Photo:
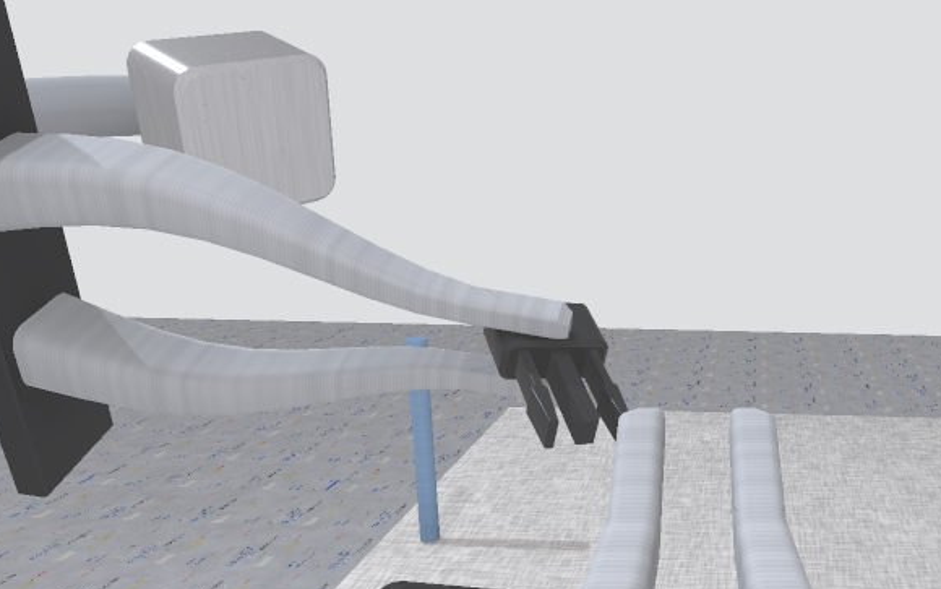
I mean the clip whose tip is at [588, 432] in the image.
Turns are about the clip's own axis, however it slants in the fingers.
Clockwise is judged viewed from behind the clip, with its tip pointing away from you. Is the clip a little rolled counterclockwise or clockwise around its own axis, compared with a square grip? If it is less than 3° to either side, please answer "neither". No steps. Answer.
counterclockwise
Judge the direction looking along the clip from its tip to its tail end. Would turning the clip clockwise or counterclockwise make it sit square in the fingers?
counterclockwise
